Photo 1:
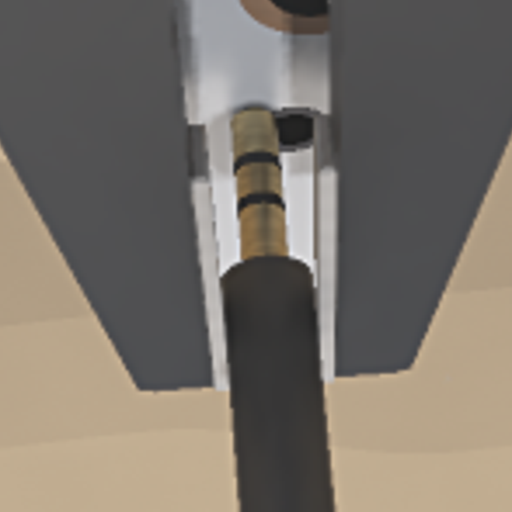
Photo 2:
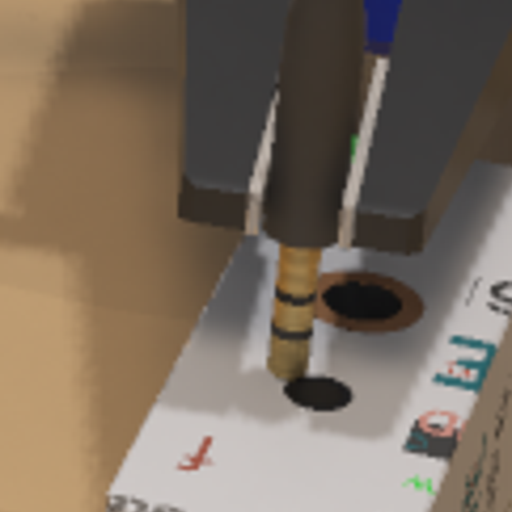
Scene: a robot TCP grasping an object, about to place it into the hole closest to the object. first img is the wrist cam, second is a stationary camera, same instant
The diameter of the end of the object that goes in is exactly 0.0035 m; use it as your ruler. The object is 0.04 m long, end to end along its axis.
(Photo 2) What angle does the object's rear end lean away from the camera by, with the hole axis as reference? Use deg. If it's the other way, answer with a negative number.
0
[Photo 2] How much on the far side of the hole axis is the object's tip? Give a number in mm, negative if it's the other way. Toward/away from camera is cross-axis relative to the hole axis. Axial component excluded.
2
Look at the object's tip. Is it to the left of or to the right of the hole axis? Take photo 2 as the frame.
left
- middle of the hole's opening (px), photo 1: (292, 129)
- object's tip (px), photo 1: (253, 117)
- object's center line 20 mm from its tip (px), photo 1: (273, 352)
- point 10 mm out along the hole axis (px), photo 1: (303, 242)
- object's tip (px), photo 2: (286, 373)
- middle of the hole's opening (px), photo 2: (318, 393)
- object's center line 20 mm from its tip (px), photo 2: (309, 167)
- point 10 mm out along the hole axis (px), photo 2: (330, 291)
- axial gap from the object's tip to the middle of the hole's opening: 0 mm
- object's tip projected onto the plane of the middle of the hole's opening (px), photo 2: (286, 375)
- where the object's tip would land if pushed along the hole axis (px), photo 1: (252, 115)
